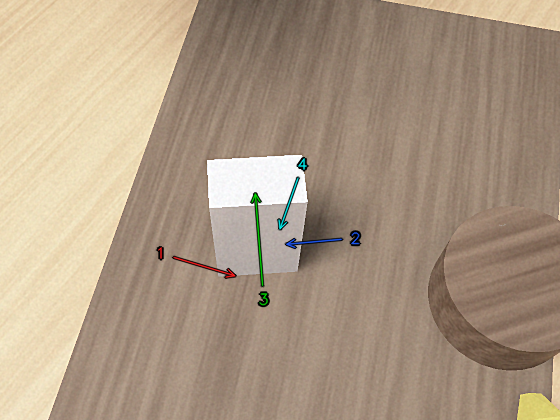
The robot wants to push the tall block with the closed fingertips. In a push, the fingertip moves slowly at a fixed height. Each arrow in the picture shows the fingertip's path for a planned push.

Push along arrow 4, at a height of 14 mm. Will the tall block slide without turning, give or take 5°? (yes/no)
no
